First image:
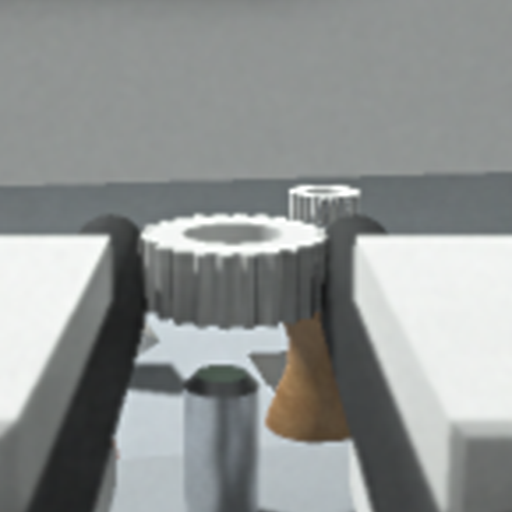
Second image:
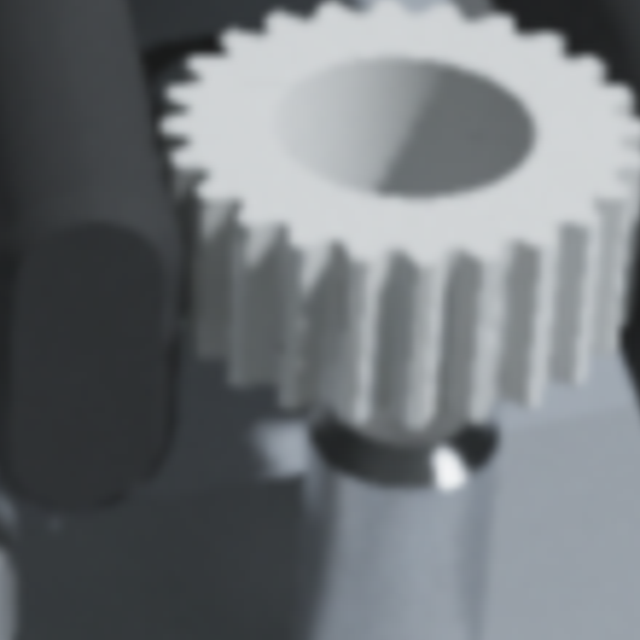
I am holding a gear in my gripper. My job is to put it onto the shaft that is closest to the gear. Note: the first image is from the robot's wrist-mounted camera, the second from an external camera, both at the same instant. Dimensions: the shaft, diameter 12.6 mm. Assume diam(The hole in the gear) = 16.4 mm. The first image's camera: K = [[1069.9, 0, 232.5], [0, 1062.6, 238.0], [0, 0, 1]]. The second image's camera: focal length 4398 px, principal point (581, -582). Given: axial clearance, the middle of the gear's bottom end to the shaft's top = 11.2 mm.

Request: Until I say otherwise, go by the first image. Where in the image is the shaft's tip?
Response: (221, 373)
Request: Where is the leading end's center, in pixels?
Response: (233, 302)
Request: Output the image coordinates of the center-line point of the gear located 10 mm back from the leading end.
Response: (233, 242)
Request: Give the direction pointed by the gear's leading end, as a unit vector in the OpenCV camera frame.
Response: [0.00, 0.98, 0.22]
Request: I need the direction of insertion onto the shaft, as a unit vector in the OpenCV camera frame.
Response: [0.00, 0.98, 0.22]
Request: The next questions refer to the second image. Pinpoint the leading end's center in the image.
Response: (394, 283)
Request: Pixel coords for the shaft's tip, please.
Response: (405, 404)
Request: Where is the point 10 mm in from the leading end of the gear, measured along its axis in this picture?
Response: (404, 147)
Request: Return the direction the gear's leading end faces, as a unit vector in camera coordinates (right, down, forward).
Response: [-0.08, 0.92, 0.39]
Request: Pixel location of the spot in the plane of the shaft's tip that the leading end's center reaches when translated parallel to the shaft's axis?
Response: (383, 430)
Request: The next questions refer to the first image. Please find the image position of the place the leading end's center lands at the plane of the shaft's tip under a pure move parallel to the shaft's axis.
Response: (233, 367)
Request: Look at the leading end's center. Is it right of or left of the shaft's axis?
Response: Right
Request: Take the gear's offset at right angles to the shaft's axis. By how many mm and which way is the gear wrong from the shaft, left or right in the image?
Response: 1.9 mm right
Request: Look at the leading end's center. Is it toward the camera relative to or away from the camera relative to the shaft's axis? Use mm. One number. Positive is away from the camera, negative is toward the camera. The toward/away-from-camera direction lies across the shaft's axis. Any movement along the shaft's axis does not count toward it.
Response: +2.6
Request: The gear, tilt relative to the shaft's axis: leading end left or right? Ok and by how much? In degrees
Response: 0°
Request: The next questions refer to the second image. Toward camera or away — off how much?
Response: 2.9 mm toward the camera.
